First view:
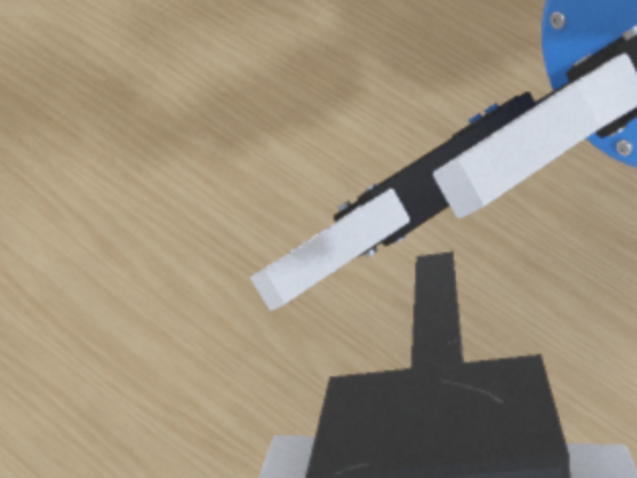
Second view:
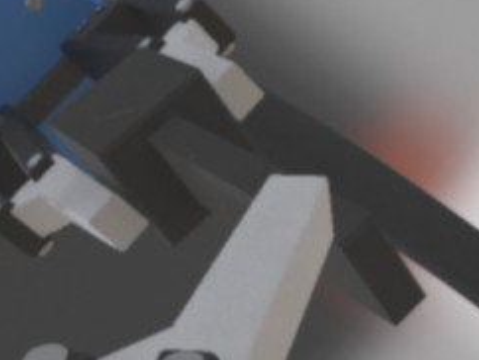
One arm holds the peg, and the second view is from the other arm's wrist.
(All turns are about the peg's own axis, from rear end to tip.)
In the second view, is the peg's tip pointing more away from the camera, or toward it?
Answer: Toward
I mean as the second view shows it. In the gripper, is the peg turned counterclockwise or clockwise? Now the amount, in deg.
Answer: 7.8° clockwise
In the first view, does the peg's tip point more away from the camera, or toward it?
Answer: Away
